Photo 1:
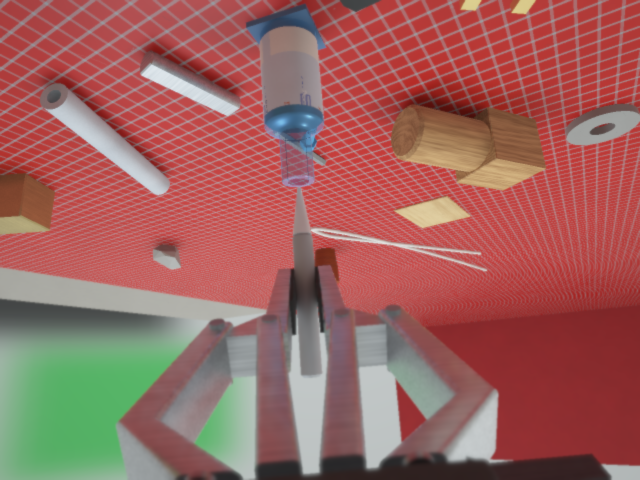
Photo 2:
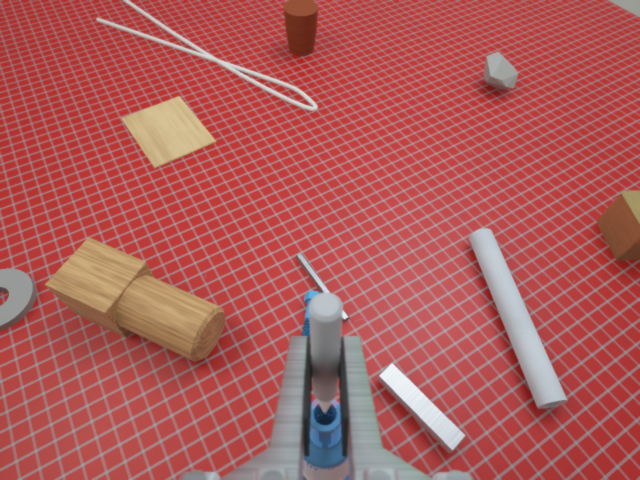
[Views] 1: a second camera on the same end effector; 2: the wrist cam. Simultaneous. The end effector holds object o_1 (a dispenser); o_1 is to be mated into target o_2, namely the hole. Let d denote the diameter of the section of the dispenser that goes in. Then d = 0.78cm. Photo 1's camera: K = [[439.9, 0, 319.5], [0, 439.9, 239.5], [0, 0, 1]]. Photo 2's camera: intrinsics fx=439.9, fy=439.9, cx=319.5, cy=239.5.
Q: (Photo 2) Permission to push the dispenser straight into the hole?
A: Yes. It's lined up and straight, so slide it straight in.
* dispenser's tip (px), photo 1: (299, 188)
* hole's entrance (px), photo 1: (298, 182)
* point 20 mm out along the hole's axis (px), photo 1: (301, 228)
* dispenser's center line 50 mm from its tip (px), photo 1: (307, 308)
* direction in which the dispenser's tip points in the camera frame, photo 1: [-0.07, -0.97, 0.22]
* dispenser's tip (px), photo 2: (324, 410)
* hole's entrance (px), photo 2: (325, 413)
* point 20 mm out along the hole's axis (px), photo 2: (325, 393)
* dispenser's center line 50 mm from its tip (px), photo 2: (325, 351)
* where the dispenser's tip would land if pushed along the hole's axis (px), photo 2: (324, 412)
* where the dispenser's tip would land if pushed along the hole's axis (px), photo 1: (298, 182)
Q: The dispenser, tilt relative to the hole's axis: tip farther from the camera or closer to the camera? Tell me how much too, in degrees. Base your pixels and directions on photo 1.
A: 0°
